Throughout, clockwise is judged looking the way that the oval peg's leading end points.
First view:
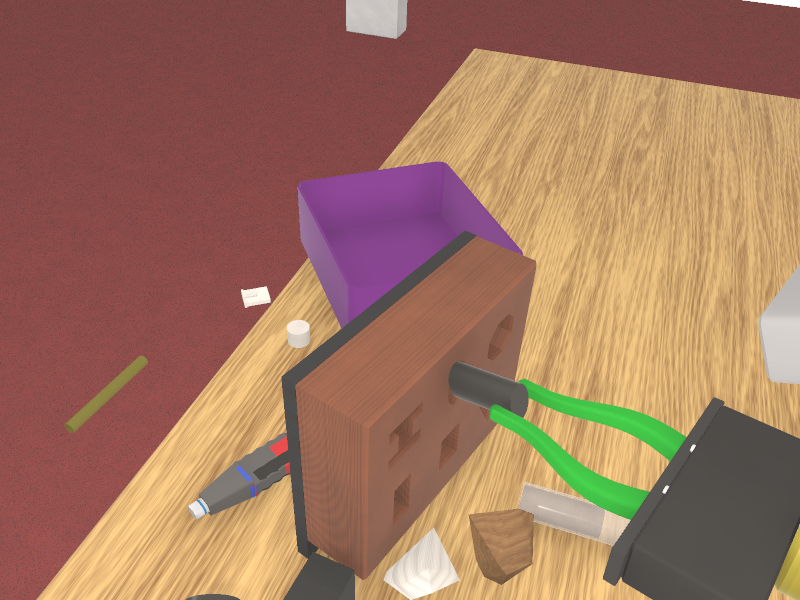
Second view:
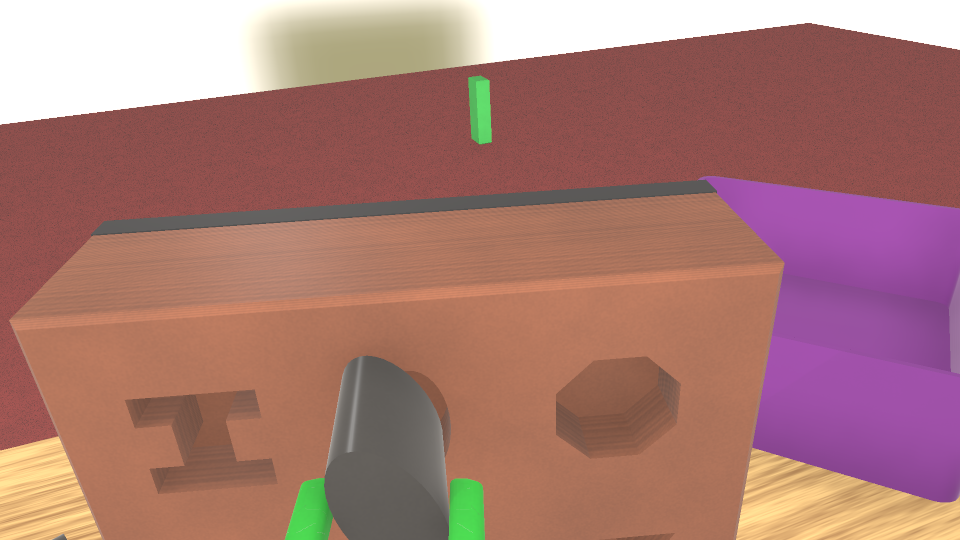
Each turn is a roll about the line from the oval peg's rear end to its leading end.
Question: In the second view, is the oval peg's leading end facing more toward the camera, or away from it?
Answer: away
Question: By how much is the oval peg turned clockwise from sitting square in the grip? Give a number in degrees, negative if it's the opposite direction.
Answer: -32.3
